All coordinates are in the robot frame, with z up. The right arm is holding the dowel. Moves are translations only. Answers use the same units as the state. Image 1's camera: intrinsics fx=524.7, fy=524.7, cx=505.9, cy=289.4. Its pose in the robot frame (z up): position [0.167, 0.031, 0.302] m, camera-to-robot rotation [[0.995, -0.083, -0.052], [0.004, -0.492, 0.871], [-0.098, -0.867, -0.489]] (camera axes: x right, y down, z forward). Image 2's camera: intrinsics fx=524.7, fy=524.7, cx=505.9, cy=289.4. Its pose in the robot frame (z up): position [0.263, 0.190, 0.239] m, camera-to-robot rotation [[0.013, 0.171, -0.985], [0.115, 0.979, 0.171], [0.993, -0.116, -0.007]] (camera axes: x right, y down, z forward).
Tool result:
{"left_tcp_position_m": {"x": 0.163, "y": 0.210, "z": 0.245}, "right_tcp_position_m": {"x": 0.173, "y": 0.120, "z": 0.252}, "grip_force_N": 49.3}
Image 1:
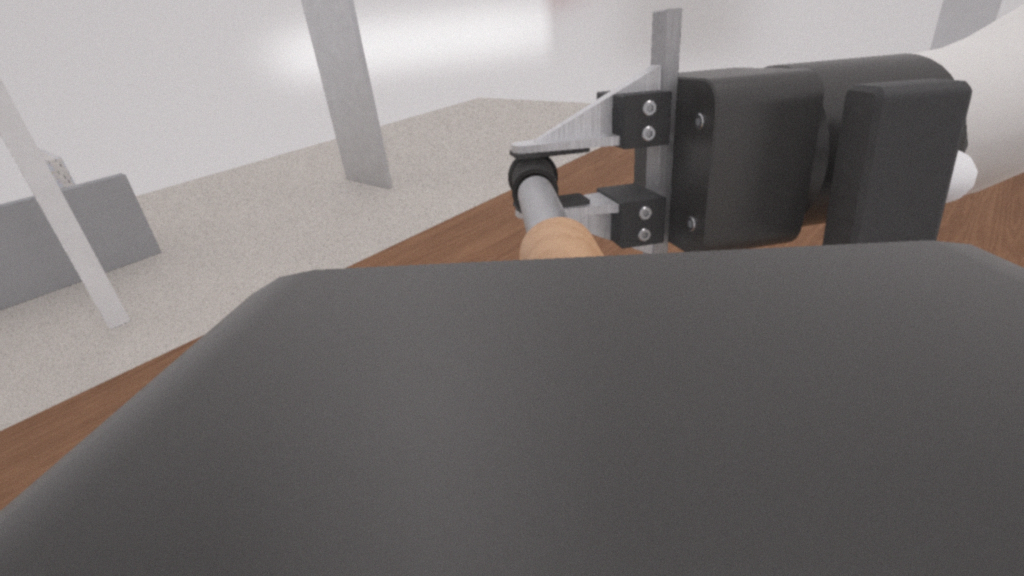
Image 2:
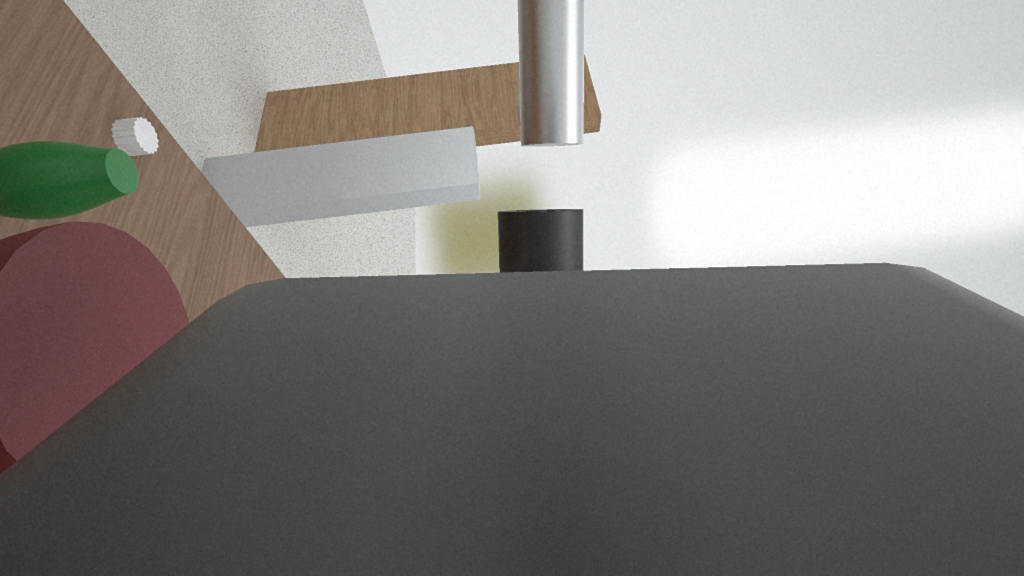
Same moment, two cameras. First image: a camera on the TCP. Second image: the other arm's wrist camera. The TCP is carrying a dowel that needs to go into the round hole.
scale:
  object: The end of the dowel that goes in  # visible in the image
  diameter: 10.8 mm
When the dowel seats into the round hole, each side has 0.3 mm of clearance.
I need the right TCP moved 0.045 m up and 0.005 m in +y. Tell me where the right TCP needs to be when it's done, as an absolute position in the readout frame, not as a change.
{"x": 0.173, "y": 0.125, "z": 0.297}
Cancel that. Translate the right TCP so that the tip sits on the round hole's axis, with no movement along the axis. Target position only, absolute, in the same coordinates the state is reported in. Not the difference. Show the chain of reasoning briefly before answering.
Now at {"x": 0.173, "y": 0.120, "z": 0.252}
Move by {"x": 0.000, "y": 0.000, "z": -0.002}
x: 0.173 + 0.000 = 0.173
y: 0.120 + 0.000 = 0.120
z: 0.252 - 0.002 = 0.250
Final answer: {"x": 0.173, "y": 0.120, "z": 0.250}
